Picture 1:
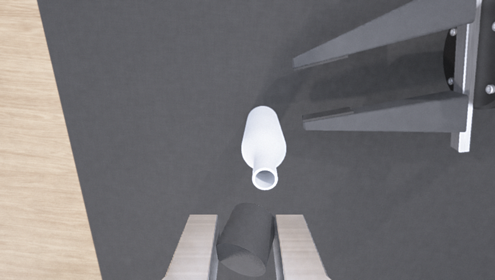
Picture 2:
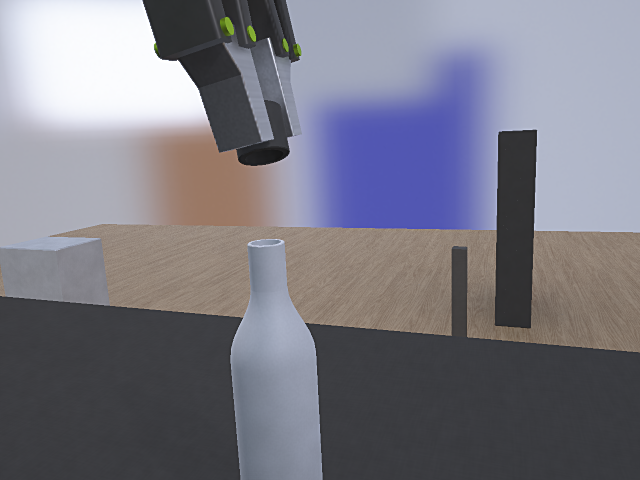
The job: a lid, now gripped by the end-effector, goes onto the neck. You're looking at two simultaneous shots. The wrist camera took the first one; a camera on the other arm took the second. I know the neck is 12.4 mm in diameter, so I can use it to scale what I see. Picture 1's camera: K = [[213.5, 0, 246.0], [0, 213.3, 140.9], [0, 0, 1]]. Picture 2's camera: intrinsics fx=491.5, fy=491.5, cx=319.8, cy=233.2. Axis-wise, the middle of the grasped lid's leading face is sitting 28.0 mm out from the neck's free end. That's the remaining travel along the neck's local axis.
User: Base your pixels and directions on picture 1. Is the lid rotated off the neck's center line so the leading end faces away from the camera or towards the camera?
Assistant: towards
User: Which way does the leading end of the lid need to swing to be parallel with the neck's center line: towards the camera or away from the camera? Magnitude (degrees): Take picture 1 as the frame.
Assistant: away, 14 deg
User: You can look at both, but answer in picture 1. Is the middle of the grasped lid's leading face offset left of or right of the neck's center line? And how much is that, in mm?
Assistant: left, 4.6 mm
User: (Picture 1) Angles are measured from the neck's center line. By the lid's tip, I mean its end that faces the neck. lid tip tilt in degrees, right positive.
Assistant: 16
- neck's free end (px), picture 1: (264, 179)
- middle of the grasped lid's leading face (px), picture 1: (254, 218)
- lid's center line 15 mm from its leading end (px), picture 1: (240, 257)
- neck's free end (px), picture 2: (265, 242)
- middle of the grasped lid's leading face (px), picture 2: (264, 157)
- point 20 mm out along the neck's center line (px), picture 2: (261, 182)
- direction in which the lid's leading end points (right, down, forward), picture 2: [0.20, 0.97, -0.16]
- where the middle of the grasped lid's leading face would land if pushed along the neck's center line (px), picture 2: (269, 239)
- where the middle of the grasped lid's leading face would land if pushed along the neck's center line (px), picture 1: (255, 179)
